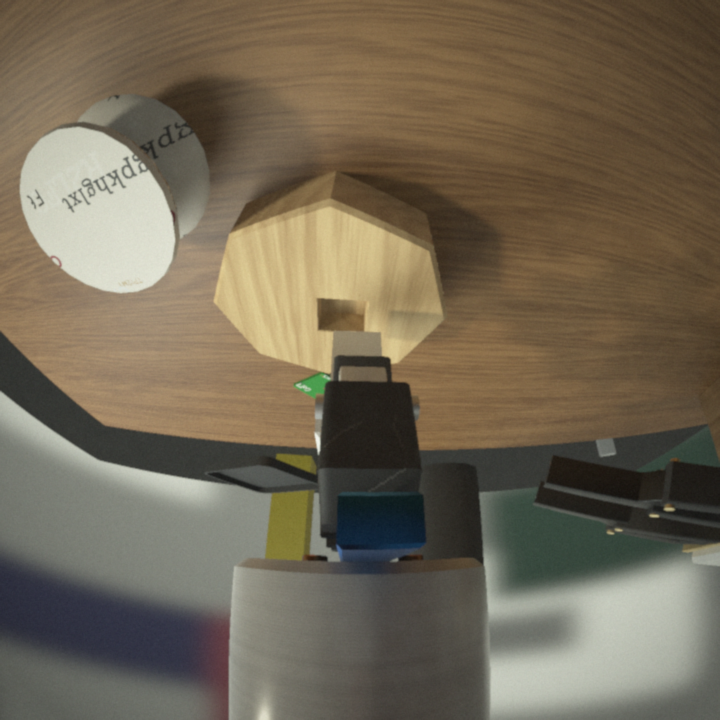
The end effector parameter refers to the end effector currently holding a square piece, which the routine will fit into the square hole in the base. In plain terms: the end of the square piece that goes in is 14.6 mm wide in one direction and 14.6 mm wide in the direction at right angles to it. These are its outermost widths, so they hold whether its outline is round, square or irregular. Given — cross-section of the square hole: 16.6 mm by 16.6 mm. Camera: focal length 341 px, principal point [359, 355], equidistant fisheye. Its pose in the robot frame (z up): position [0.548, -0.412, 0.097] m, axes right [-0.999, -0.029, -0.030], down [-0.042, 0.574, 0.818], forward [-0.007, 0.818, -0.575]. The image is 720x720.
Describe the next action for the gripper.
Swing the square piece's back end 2° further from the camera, pivoting on its tip. Shift the square piece 5 mm to the left. Then push it straight in.
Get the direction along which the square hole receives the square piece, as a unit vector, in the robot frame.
[0.00, 0.00, -1.00]
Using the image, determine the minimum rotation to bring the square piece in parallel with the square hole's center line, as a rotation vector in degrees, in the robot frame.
[-2, 2, 0]
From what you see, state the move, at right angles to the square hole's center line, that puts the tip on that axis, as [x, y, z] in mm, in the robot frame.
[5.3, -0.3, 0.0]
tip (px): [356, 345]
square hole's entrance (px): [342, 316]
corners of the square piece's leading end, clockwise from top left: [335, 330], [379, 331], [375, 358], [335, 357]
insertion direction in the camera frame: [0.03, -0.82, 0.58]
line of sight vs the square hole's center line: 49°
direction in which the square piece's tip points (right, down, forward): [0.00, -0.80, 0.61]
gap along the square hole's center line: 12 mm
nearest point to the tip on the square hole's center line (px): [339, 344]
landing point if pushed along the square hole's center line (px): [357, 318]
